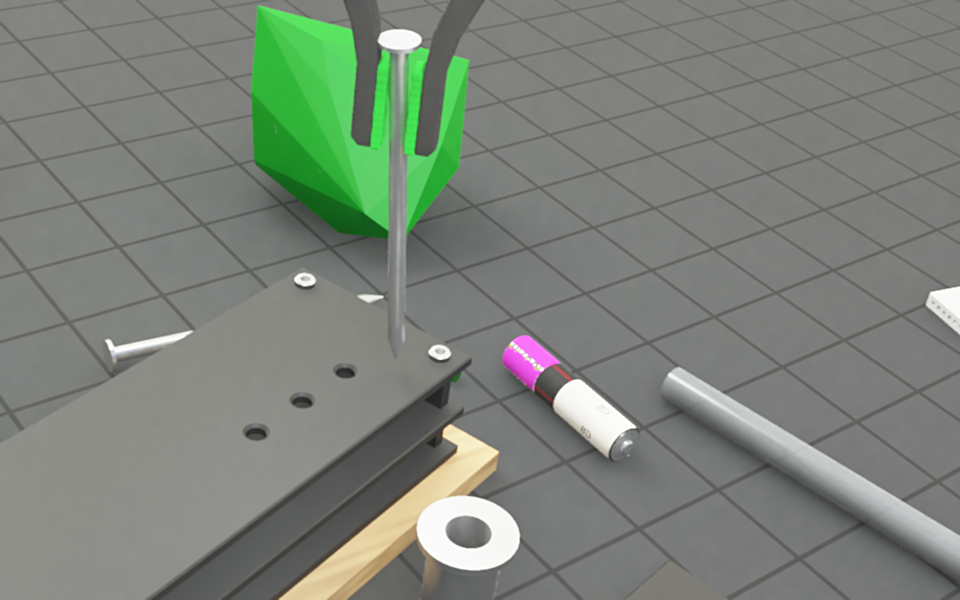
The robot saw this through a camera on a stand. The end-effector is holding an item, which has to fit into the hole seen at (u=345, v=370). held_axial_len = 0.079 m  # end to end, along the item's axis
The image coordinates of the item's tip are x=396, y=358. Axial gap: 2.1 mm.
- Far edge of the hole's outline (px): x=346, y=365
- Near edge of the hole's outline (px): x=344, y=376
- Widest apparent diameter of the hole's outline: 19 px
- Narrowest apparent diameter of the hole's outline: 12 px
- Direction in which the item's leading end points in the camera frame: [-0.04, 0.81, 0.59]
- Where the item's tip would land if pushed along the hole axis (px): x=395, y=365

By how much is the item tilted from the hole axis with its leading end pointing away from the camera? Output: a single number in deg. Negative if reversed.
1

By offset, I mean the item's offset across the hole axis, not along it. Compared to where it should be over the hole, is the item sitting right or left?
right

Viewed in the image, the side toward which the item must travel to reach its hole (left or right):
Left

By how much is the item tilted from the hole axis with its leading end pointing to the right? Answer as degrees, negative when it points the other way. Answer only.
5

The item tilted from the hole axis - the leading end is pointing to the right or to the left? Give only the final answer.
Right

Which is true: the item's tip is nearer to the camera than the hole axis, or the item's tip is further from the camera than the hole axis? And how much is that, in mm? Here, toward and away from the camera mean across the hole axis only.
Further, 4 mm

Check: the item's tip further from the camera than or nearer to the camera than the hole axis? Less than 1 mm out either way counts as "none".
Further
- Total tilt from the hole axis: 5 deg
